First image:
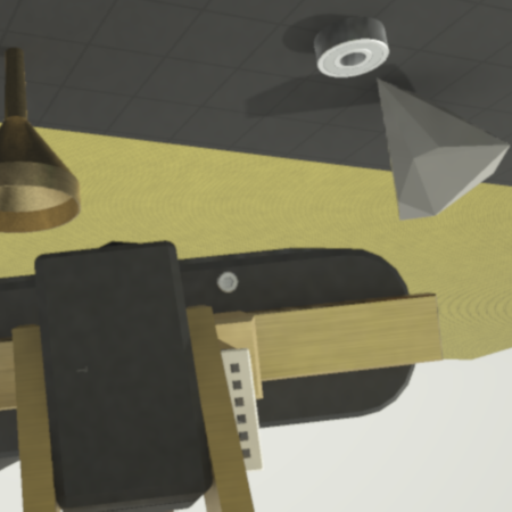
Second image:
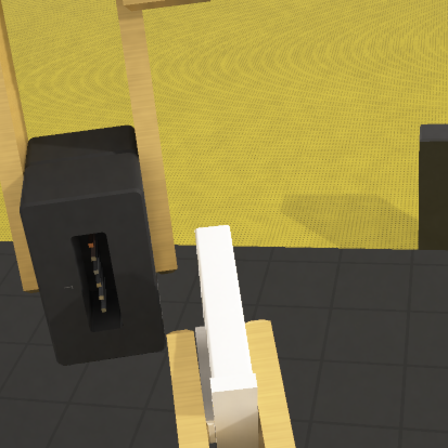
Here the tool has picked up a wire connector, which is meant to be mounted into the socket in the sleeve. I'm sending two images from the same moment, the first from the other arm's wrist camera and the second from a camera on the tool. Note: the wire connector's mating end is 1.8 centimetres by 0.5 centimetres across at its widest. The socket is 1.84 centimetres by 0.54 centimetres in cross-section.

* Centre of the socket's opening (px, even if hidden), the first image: (117, 403)
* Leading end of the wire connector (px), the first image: (240, 410)
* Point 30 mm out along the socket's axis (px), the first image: (115, 437)
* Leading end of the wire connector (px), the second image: (214, 266)
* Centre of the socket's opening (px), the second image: (97, 284)
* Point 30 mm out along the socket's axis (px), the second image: (101, 421)
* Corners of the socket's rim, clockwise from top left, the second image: (69, 236), (105, 231), (123, 327), (90, 332)
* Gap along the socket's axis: 3.3 mm
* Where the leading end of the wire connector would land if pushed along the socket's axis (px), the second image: (212, 254)
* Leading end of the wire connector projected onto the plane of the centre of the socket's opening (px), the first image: (243, 406)
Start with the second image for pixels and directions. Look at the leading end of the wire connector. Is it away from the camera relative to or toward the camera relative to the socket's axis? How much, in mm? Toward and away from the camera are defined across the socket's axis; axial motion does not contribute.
Toward, 2.7 mm
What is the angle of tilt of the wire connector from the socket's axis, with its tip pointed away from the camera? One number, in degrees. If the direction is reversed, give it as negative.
-14
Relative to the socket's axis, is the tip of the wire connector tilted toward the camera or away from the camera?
Toward
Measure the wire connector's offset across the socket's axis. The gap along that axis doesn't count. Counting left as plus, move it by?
18.1 mm
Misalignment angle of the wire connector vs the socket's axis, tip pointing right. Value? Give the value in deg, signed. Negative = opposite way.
+3
